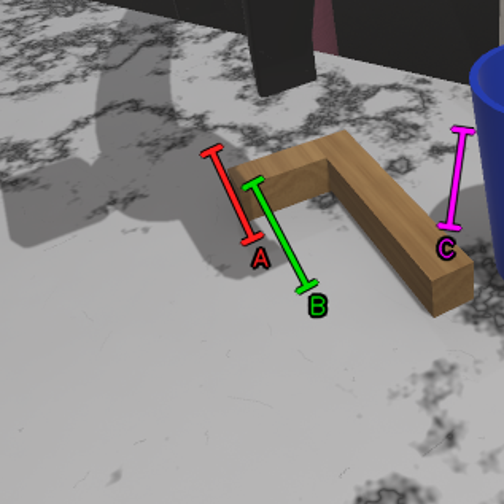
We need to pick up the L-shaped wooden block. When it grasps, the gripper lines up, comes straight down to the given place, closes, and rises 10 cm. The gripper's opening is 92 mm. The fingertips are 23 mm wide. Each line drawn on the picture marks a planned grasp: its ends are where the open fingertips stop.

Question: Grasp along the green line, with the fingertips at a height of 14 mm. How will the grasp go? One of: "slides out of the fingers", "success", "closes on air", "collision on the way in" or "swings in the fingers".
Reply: collision on the way in
